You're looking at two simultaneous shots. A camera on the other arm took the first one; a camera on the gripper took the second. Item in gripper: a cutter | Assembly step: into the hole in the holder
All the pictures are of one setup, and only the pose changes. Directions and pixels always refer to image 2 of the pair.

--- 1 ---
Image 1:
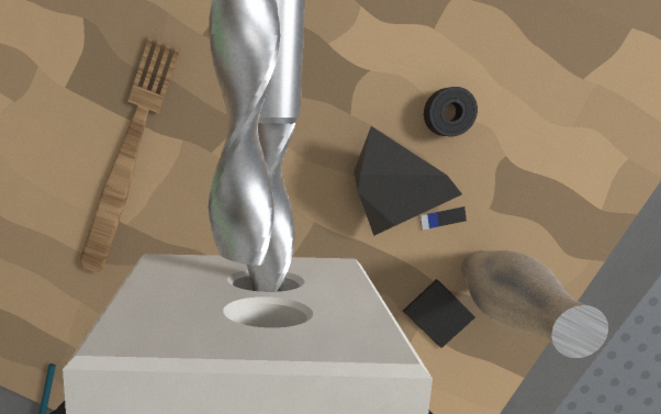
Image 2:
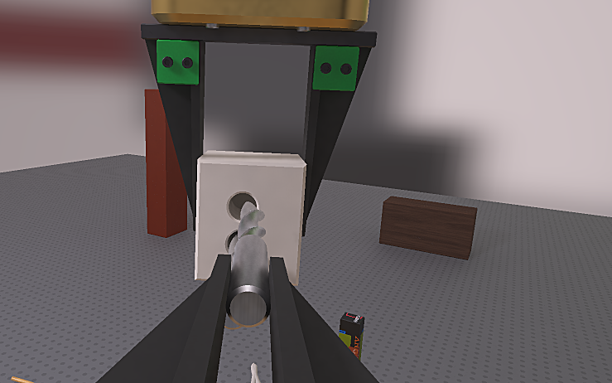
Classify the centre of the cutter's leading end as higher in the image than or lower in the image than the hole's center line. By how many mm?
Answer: Higher, 0.2 mm

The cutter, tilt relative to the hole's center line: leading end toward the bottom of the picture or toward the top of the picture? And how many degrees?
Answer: 0°

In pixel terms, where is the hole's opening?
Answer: [242, 207]

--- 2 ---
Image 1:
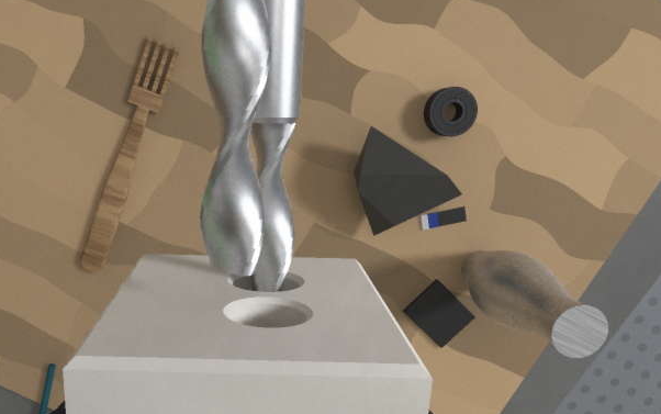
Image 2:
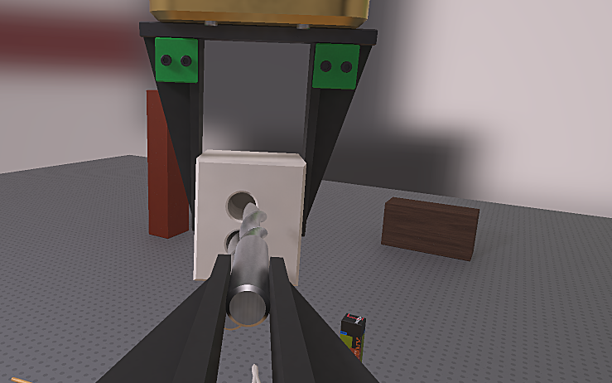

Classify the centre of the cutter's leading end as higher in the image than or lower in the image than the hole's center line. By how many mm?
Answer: Lower, 0.9 mm

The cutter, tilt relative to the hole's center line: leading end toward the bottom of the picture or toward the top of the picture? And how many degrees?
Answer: 0°

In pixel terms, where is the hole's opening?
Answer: [241, 206]

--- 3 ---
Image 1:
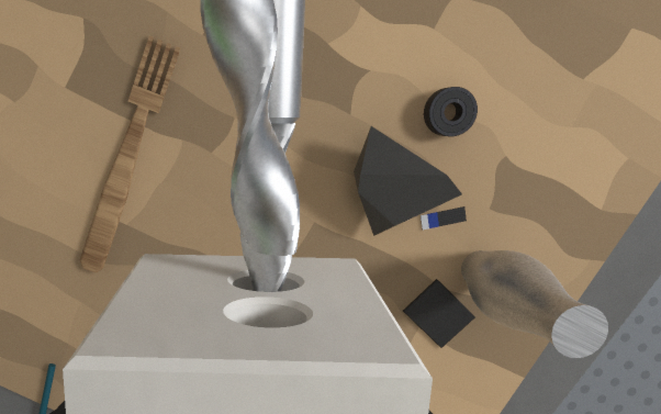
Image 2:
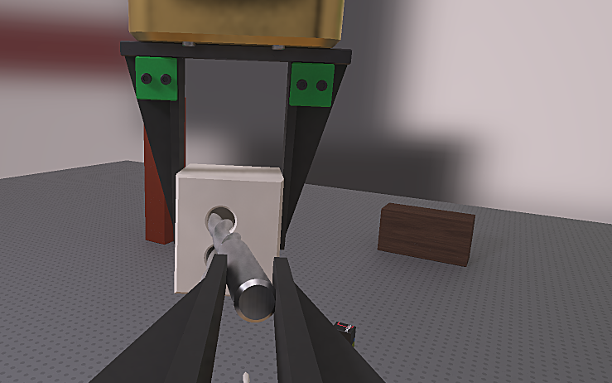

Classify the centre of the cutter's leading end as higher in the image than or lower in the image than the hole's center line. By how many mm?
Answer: Higher, 1.8 mm

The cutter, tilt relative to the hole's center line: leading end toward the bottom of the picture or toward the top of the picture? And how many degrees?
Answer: Down, 3°

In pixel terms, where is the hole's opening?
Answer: [220, 221]
